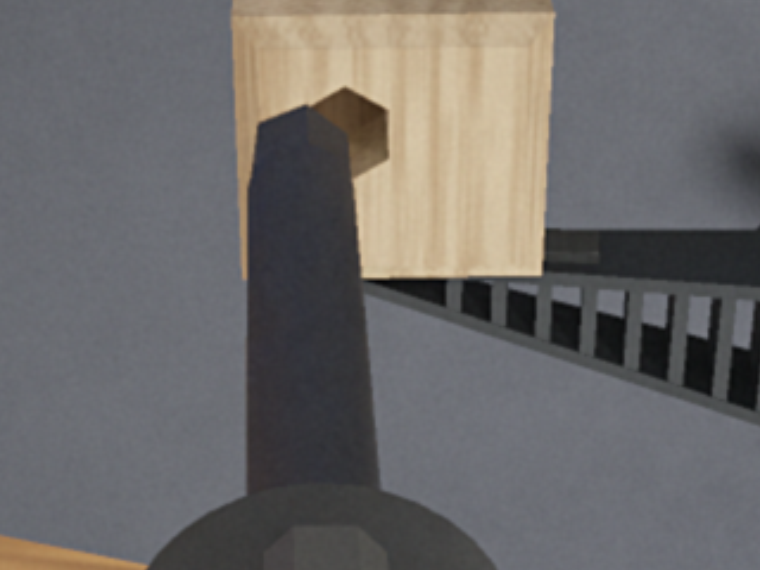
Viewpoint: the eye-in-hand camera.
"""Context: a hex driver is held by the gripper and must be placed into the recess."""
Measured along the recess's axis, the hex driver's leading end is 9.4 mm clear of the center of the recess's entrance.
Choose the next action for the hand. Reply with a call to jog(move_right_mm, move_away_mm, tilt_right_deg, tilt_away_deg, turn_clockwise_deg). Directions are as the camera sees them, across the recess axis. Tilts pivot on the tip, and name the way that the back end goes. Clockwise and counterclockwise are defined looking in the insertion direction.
jog(4.5, 2.5, -1, 0, -9)
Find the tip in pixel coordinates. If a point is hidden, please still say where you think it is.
(299, 150)
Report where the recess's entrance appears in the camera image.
(345, 135)
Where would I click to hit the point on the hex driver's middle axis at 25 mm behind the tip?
(304, 269)
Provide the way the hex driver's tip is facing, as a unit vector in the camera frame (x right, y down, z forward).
[-0.04, -0.61, 0.79]
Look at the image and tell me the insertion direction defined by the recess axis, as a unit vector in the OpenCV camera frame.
[-0.02, -0.61, 0.79]
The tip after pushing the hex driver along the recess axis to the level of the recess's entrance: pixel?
(298, 111)
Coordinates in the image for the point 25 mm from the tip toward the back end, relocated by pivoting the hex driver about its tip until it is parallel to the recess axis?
(299, 268)
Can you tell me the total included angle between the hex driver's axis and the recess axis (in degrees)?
1
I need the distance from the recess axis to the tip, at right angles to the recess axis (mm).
5
